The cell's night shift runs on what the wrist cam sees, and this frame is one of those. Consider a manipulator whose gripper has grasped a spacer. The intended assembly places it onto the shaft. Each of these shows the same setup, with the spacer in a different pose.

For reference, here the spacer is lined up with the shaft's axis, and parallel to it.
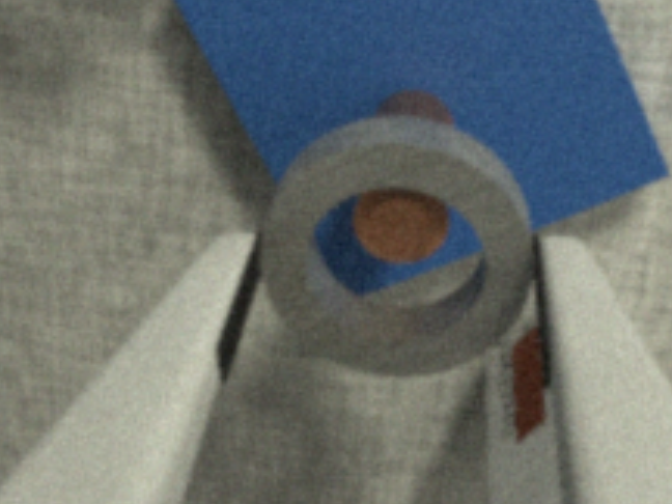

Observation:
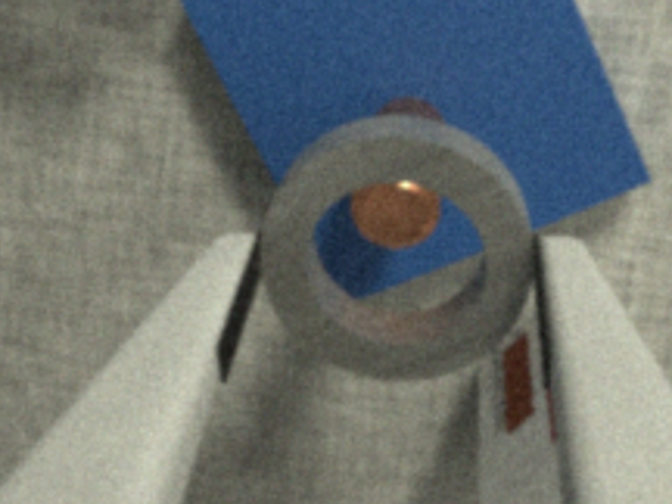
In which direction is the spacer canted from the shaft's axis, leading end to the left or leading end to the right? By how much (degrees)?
0 degrees
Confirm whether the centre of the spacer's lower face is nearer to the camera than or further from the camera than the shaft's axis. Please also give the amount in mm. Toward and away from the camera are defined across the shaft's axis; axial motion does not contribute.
1.9 mm nearer
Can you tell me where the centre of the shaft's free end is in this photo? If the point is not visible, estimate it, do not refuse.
[394, 213]
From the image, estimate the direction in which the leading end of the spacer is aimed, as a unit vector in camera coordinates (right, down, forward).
[-0.01, -0.25, 0.97]
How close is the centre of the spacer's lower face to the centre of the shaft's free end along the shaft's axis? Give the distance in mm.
12.1 mm

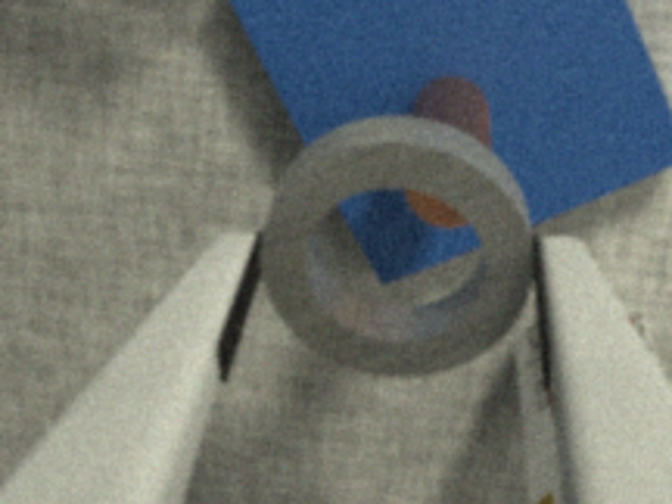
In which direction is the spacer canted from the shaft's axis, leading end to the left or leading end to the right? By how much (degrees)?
1 degree right
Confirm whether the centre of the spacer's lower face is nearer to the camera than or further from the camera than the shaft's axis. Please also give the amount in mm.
1.2 mm further
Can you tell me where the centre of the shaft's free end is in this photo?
[450, 193]
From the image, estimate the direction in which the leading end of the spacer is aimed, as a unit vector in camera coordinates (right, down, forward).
[0.00, -0.33, 0.95]
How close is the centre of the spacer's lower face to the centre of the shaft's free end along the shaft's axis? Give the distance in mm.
12.7 mm

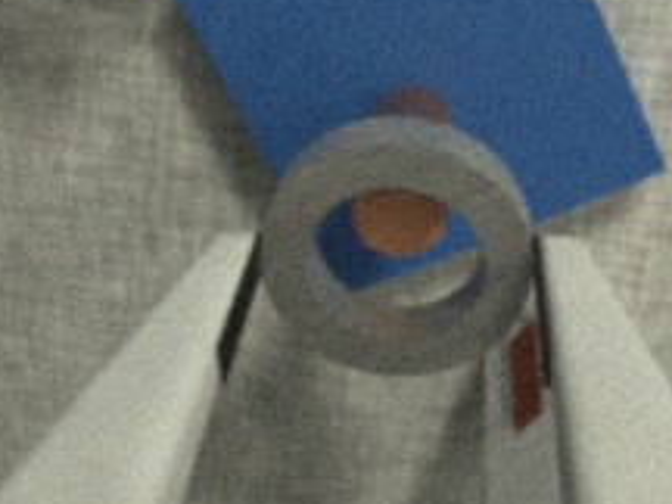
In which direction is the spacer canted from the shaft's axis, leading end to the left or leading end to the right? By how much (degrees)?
0 degrees
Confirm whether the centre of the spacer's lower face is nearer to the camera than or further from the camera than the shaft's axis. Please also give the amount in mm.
0.1 mm nearer
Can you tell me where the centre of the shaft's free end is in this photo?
[398, 222]
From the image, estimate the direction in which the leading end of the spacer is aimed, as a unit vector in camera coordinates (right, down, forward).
[0.00, -0.33, 0.94]
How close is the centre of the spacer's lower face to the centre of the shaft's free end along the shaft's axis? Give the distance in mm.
3.8 mm

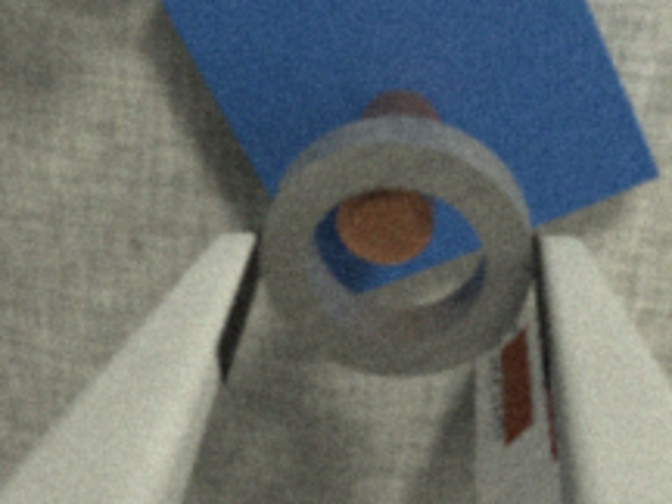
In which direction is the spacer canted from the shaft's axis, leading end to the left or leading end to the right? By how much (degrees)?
0 degrees
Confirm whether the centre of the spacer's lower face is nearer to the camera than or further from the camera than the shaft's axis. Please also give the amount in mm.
0.4 mm further
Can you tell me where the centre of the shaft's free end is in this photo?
[384, 230]
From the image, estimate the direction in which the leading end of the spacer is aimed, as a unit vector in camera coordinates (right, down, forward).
[0.00, -0.32, 0.95]
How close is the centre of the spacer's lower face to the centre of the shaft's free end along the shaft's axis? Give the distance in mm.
0.2 mm

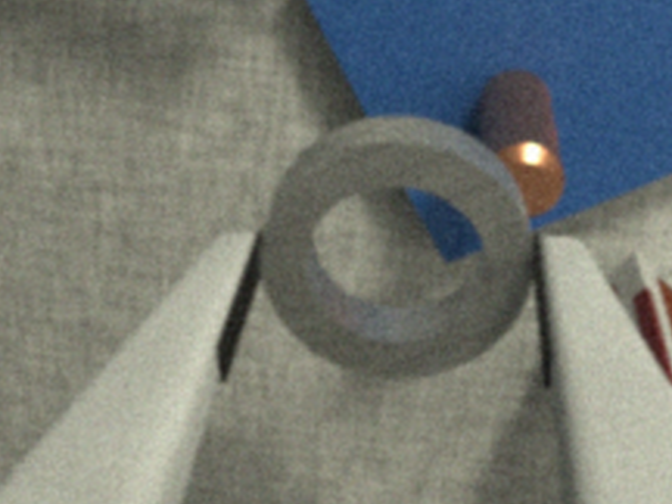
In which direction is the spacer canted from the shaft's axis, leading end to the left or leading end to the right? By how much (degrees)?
2 degrees left
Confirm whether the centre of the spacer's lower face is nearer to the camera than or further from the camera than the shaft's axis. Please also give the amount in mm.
4.4 mm nearer
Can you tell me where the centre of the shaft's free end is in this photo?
[523, 187]
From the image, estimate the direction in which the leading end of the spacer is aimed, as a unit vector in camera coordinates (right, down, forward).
[-0.03, -0.31, 0.95]
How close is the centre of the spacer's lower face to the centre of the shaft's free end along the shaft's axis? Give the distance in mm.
24.0 mm

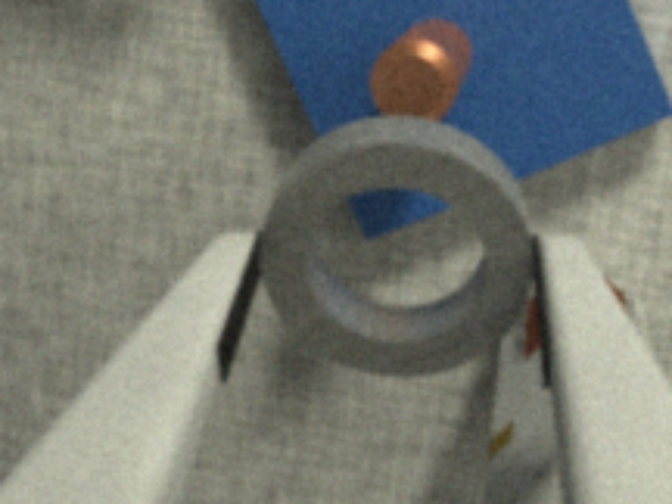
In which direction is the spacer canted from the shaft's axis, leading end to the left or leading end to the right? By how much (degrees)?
4 degrees left
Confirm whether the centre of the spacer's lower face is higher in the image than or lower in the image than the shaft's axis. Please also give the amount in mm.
18.2 mm lower
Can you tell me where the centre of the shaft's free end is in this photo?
[412, 85]
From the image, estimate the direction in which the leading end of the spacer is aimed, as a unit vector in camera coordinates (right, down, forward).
[0.00, -0.33, 0.95]
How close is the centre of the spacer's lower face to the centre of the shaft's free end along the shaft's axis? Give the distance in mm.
Can't tell exactly from nearly end-on: roughly 9 to 26 mm. A look from the side would settle it.

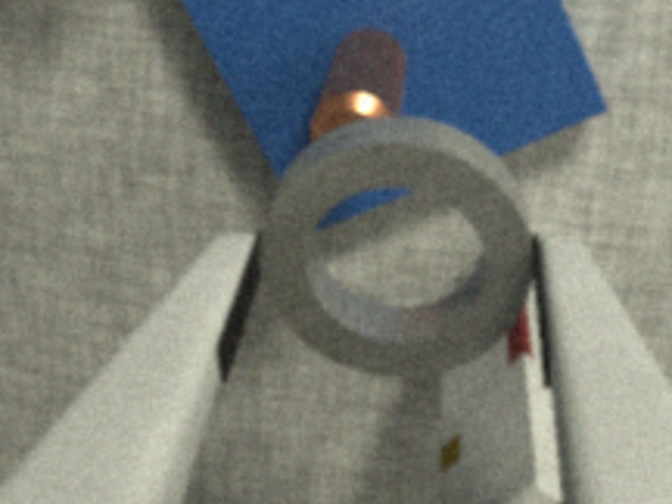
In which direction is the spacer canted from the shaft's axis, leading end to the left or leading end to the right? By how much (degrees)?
1 degree right
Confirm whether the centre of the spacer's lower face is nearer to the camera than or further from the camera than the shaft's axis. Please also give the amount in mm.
4.1 mm further
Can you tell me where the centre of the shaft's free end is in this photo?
[352, 138]
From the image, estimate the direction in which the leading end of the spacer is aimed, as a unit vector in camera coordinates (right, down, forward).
[0.00, -0.33, 0.95]
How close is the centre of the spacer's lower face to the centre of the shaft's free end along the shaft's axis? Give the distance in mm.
21.5 mm
